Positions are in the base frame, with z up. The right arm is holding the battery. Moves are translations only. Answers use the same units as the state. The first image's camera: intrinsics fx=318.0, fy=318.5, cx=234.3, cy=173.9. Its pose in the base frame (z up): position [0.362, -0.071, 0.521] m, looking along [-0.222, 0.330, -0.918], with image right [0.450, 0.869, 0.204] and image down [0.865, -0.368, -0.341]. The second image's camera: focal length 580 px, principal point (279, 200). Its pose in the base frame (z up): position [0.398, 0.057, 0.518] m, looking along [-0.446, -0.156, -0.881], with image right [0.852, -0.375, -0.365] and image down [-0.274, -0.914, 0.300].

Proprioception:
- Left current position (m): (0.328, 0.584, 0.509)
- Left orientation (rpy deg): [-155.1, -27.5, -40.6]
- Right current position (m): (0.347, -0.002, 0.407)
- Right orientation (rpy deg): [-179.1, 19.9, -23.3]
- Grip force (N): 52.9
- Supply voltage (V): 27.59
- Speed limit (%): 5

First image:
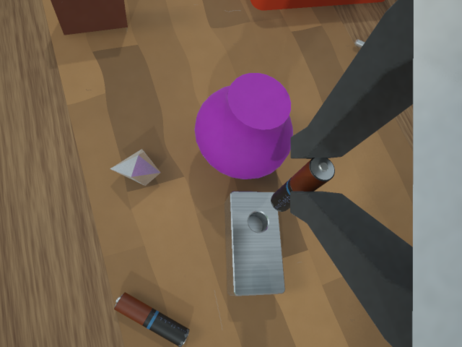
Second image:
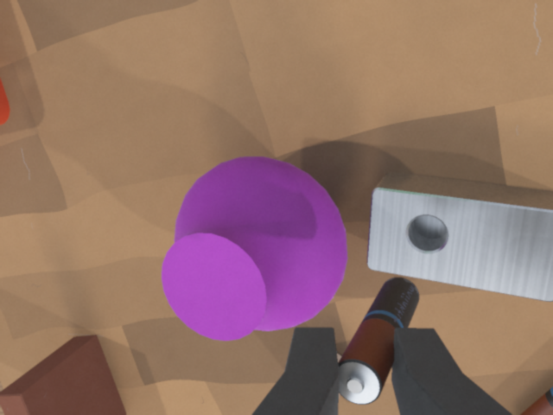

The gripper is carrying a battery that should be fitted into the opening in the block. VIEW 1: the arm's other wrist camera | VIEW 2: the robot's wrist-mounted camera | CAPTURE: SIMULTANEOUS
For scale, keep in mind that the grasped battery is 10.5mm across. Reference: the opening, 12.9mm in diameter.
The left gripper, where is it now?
(0.328, 0.584, 0.509)
